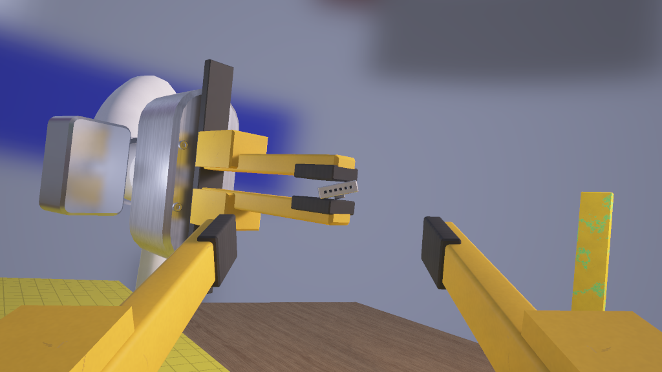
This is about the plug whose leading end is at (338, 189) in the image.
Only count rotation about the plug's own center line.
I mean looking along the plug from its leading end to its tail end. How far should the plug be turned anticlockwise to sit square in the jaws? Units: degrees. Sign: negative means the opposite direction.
-17
